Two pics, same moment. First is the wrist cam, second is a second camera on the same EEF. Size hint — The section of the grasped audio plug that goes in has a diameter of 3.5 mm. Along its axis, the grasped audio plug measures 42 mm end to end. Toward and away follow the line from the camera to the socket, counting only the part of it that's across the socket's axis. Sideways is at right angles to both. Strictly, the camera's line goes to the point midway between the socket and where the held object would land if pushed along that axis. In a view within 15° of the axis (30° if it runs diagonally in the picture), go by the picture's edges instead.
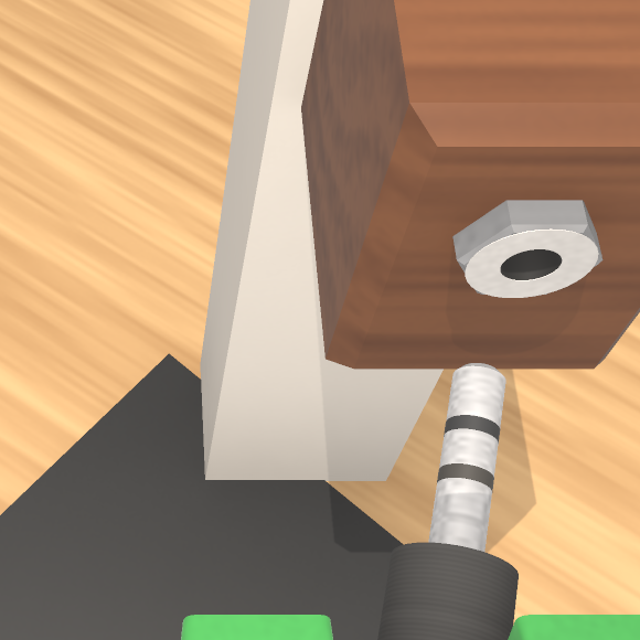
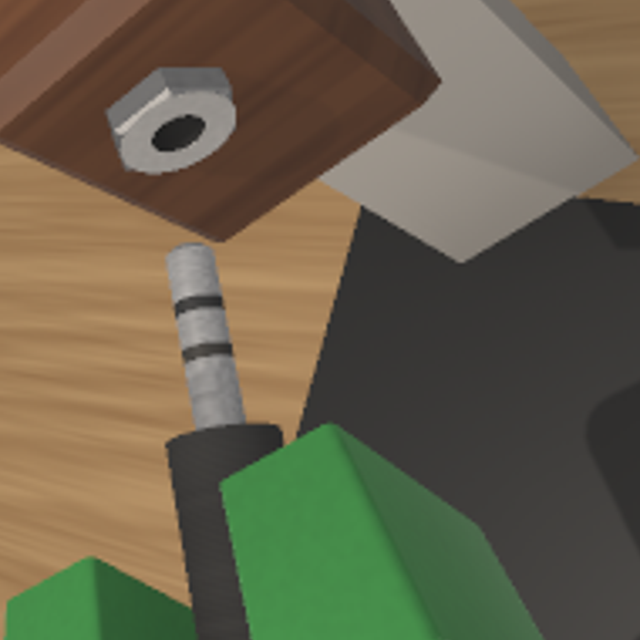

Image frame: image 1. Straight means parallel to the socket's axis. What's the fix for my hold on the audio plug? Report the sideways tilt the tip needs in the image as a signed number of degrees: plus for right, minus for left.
-14°
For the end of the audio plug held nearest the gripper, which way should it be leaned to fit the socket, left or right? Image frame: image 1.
right
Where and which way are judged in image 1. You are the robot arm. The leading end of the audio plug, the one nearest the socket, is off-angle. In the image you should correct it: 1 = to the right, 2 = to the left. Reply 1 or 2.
2
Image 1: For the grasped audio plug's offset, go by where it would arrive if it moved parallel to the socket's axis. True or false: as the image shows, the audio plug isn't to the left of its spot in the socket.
False
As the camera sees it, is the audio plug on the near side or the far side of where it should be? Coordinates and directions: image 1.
the far side
